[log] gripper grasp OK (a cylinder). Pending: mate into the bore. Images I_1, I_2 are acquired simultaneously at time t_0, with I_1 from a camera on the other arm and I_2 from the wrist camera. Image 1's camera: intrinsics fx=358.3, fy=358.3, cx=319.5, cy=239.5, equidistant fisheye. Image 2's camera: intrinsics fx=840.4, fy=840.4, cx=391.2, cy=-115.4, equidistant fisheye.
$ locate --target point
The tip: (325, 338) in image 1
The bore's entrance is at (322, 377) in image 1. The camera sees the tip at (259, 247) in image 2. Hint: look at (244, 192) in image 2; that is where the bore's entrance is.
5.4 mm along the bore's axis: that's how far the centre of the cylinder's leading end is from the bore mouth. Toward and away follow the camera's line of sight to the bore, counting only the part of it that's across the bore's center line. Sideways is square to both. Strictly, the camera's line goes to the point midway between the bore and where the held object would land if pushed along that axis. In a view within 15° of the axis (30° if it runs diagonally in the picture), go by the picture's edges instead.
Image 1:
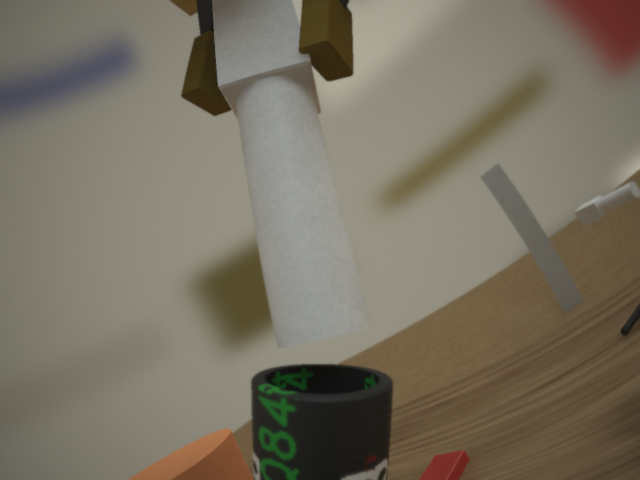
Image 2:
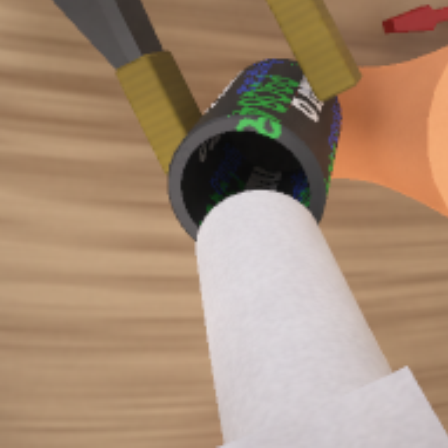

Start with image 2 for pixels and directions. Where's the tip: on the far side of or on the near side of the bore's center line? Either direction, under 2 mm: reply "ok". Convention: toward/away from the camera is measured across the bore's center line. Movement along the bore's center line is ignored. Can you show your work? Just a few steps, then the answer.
Image 2: tip at (259, 247), bore at (244, 192)
Image 1: tip at (325, 338), bore at (322, 377)
Let g be the gap along the axis, d the offset away from image 2's camera, and s the offset to the right in image 2
s ≈ 4.6 mm
In image 2 it looks 5.9 mm out along the axis: 0.39 g + 0.92 d - 0.05 s = 5.9
In image 1 it looks 6.8 mm out along the axis: 0.97 g + 0.16 d + 0.19 s = 6.8
Solving: g = 5.4 mm, d = 4.4 mm
Final answer: Far side
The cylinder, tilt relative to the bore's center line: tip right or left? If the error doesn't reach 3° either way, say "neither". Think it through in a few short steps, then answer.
Tip at (259, 247)
30 mm back along its center line: (297, 369)
If it were straight, that would be at (215, 367)
The difference has a component of 76.5 px right
At about 10.26 px/mm, that's 76.5 / 10.26 = 7.5 mm
Its tail end leans asin(7.5 / 30) = 14° that way, so its tip points left
Final answer: Left
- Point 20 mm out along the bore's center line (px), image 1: (324, 249)
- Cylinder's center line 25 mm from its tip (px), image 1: (295, 203)
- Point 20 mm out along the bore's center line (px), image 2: (215, 252)
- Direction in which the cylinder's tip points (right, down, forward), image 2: [-0.27, 0.00, 0.96]
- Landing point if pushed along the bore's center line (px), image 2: (265, 231)
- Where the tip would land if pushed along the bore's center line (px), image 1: (324, 368)
